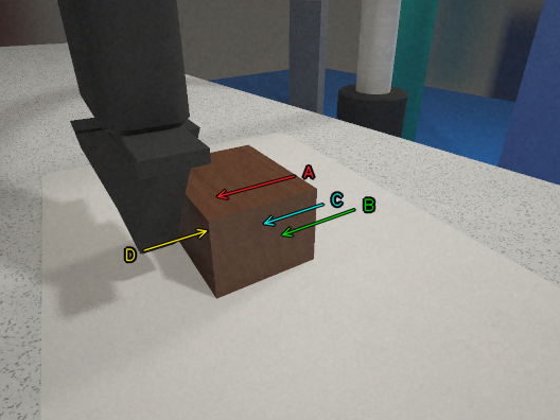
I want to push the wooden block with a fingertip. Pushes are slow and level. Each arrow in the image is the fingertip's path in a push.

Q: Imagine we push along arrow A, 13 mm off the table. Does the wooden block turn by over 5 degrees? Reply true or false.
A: true
